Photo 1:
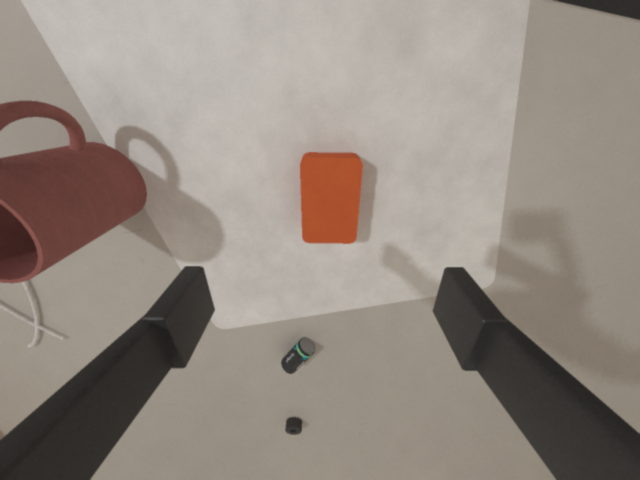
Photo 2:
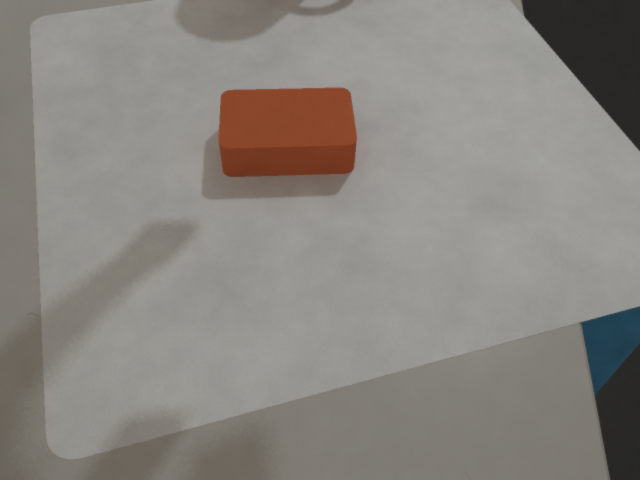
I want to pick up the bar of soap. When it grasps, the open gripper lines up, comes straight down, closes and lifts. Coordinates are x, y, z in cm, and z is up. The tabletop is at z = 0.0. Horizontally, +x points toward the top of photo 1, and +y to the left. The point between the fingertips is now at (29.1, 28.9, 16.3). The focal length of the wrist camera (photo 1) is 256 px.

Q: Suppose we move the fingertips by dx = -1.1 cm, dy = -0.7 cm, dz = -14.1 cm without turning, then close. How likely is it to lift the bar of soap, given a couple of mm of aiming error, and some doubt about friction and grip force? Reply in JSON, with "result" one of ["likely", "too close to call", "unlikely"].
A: {"result": "too close to call"}
